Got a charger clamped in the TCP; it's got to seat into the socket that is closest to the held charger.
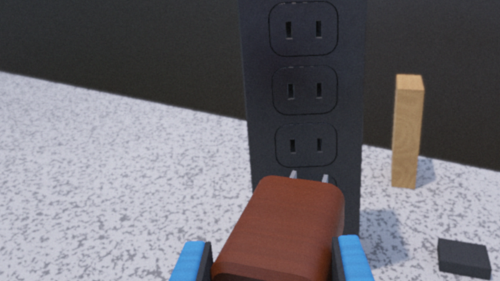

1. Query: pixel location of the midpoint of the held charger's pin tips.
(310, 178)
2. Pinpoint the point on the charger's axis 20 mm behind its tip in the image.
(298, 211)
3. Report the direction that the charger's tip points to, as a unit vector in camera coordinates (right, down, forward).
[0.25, -0.34, 0.91]
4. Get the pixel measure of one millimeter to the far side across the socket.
1.9
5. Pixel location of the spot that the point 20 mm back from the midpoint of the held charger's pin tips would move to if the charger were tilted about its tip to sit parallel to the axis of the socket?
(314, 212)
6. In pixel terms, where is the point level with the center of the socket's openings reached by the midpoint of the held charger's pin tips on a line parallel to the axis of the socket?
(306, 141)
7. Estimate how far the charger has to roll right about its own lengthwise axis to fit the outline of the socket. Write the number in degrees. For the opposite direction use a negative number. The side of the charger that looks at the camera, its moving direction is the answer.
-1
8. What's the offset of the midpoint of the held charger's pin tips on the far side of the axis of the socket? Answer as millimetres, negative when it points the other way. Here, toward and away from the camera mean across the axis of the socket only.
-2.3
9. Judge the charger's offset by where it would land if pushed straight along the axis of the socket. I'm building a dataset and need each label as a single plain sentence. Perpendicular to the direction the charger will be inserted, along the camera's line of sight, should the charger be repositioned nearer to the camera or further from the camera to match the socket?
It should be repositioned further from the camera.
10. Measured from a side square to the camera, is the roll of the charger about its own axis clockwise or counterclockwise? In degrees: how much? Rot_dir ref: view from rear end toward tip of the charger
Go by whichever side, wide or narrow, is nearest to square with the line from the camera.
17 deg counterclockwise
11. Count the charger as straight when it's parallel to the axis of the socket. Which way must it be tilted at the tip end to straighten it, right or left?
left
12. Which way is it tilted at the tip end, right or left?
right
